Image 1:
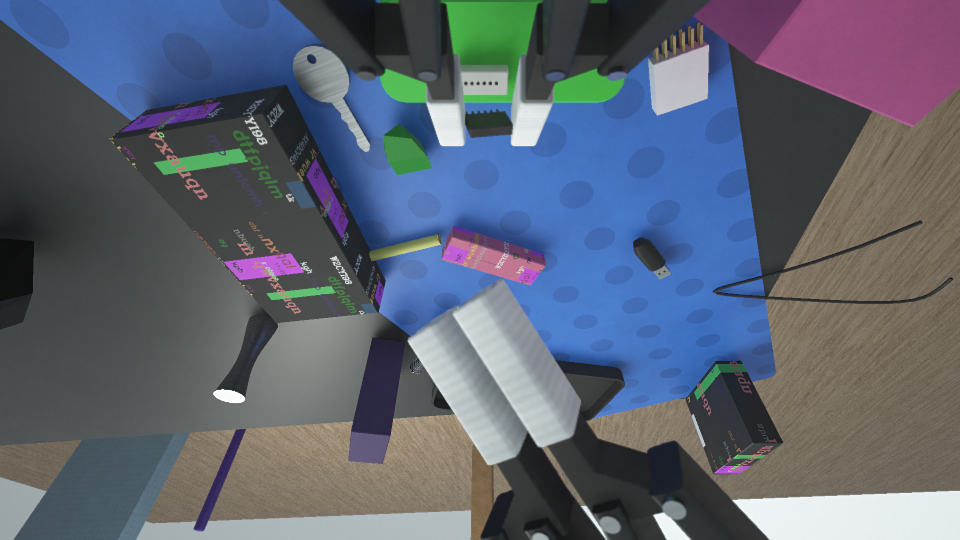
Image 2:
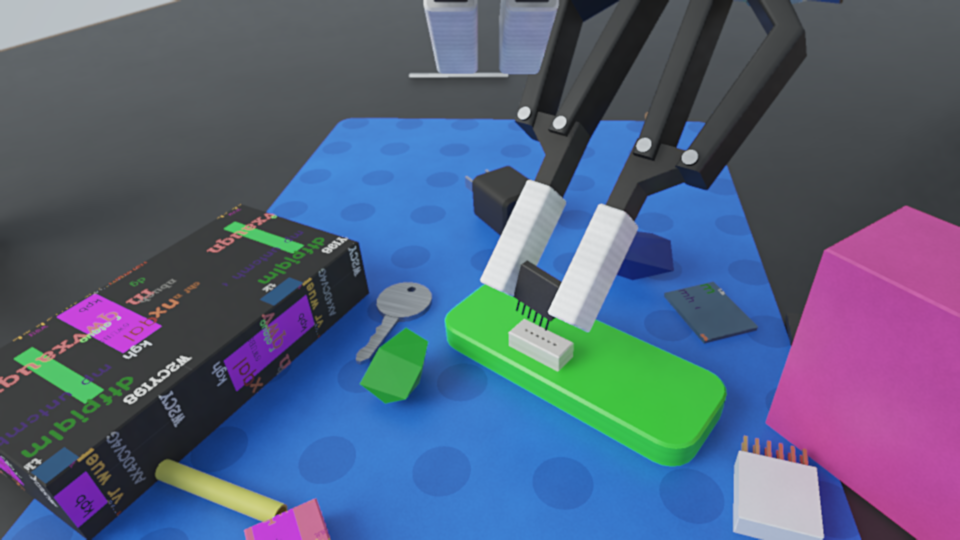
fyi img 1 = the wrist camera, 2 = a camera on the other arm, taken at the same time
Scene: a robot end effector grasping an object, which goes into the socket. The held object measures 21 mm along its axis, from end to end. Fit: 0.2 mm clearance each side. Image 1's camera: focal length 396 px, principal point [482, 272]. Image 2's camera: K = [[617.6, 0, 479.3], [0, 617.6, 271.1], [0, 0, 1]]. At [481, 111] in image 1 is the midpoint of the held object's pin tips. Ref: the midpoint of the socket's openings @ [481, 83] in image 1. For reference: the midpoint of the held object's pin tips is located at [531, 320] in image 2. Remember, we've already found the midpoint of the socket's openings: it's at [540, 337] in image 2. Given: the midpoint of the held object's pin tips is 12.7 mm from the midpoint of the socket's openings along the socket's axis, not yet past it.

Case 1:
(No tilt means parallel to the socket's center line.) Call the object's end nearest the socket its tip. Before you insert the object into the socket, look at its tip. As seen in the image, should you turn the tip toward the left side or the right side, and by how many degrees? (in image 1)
The right side, 11 degrees
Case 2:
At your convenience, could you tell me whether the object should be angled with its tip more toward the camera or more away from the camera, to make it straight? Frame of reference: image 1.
Toward
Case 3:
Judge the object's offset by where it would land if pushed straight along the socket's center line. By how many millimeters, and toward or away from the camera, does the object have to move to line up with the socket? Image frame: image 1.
6 mm toward the camera.
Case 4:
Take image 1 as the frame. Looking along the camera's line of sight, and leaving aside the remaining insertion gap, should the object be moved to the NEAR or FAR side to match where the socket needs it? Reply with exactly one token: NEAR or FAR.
NEAR
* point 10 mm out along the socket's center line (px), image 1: [481, 93]
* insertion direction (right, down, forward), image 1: [0.00, -0.72, 0.69]
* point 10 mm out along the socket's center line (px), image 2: [540, 316]
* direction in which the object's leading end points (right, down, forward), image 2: [-0.14, 0.76, 0.63]
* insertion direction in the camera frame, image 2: [0.05, 0.80, 0.60]
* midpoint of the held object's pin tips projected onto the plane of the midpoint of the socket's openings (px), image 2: [531, 346]
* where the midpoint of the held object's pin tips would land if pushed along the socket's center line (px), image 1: [481, 98]
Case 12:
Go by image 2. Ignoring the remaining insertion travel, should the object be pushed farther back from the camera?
Yes.
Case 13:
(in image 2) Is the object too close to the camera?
Yes.
